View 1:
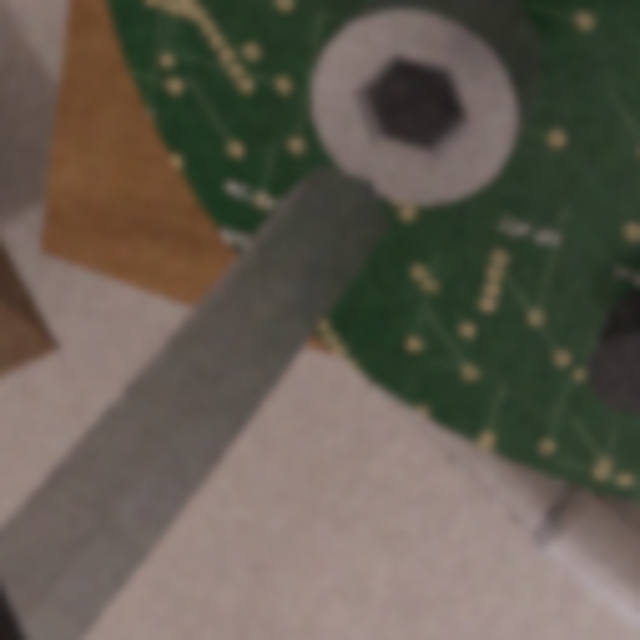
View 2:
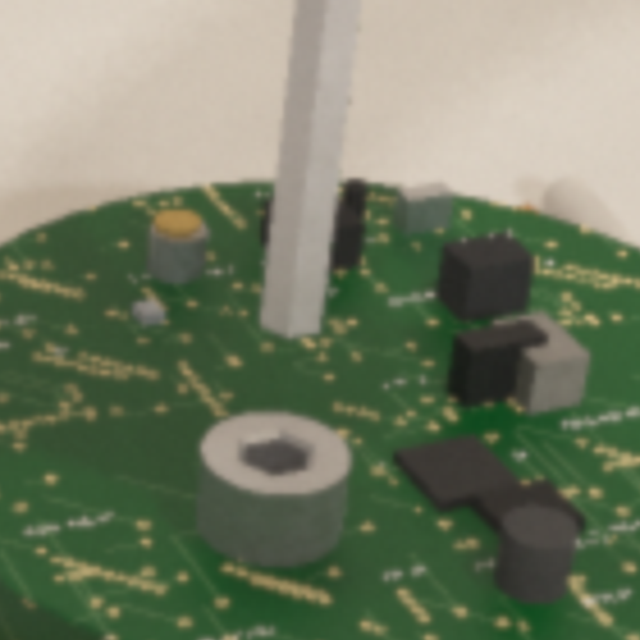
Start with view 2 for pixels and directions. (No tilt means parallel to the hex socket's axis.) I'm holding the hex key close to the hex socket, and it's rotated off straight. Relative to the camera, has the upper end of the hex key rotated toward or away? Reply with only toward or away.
toward
